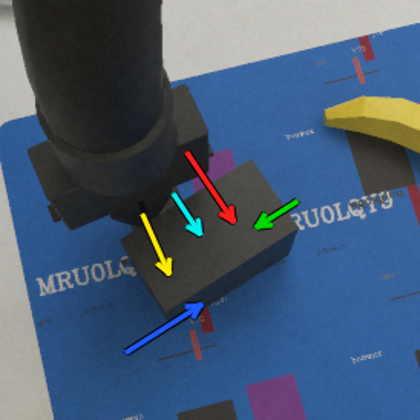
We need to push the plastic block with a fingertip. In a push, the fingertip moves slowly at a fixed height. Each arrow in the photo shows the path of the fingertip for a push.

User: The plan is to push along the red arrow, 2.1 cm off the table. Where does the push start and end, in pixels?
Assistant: From [187, 153] to [233, 220]

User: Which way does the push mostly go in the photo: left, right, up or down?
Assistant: down

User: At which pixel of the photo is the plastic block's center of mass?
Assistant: [210, 247]

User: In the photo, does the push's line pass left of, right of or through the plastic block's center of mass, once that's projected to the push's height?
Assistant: Right of it

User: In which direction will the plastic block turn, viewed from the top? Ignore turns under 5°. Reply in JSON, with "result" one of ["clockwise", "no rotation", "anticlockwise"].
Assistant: {"result": "clockwise"}
